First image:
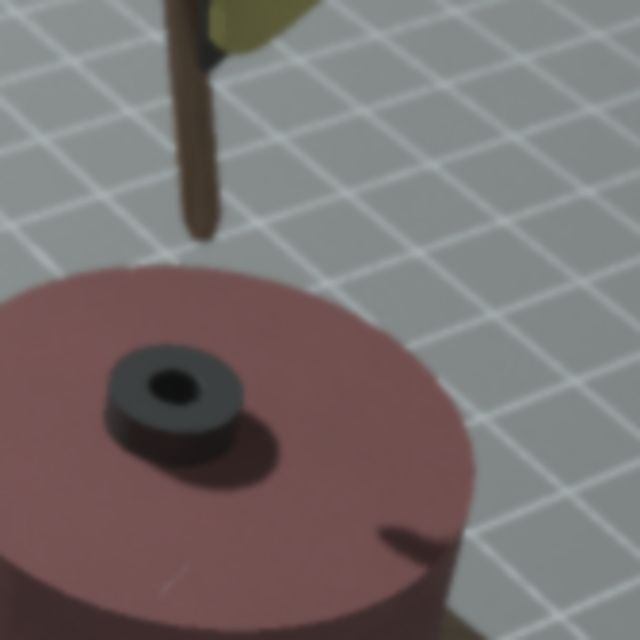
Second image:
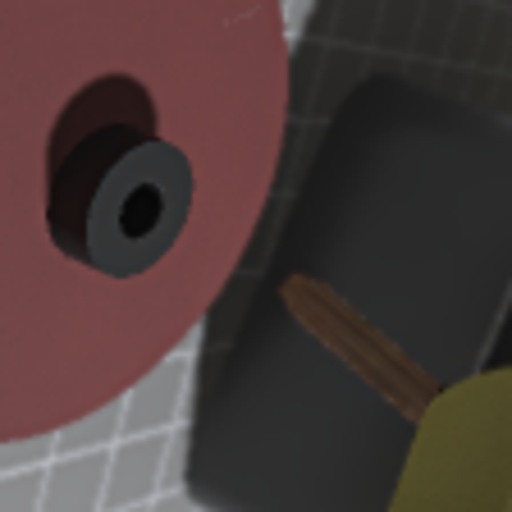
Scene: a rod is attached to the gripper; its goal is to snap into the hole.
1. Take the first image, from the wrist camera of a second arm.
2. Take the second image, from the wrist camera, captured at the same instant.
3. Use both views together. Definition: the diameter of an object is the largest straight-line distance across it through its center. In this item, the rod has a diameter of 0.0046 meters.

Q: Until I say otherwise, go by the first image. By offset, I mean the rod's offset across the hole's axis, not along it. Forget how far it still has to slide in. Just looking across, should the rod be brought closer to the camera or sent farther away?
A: closer
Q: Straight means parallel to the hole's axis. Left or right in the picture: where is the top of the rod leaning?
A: Left
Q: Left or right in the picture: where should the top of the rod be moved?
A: Right
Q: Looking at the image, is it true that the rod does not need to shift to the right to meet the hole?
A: Yes
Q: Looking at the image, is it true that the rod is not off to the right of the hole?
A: No
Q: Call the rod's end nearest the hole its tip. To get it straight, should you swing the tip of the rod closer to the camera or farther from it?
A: farther
